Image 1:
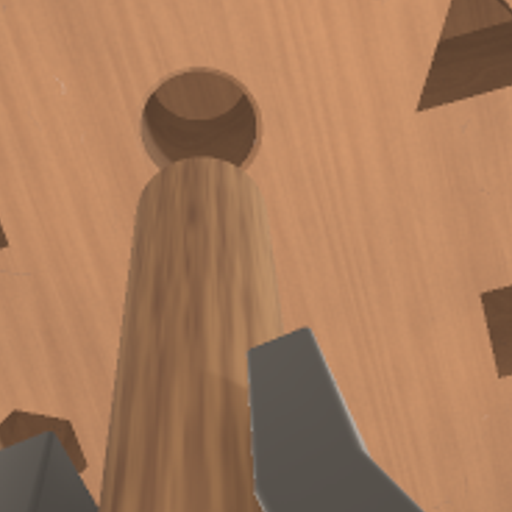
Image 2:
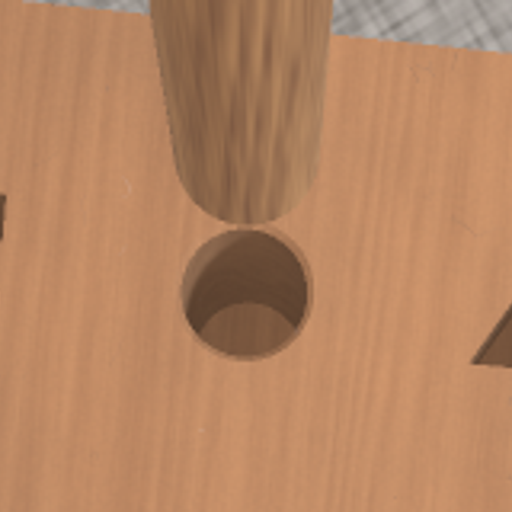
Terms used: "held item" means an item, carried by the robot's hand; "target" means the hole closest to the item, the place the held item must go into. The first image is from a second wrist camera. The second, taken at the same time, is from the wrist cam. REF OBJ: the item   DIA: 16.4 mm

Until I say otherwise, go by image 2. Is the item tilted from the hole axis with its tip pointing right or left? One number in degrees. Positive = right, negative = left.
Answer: 0

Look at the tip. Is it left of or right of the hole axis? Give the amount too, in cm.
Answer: 0.13 cm right

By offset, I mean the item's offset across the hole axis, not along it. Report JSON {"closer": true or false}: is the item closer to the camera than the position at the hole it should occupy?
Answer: {"closer": false}

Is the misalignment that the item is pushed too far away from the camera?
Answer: Yes

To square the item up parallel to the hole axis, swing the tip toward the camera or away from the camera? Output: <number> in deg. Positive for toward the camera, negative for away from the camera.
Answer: 0
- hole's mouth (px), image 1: (198, 130)
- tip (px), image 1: (201, 219)
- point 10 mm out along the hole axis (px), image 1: (198, 150)
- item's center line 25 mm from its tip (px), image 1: (202, 307)
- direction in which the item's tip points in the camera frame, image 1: [-0.01, -0.43, 0.90]
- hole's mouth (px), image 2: (244, 290)
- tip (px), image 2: (246, 151)
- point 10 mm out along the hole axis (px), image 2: (242, 267)
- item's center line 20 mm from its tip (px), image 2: (243, 64)
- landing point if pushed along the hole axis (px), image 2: (252, 278)
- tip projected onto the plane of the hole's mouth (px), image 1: (201, 117)
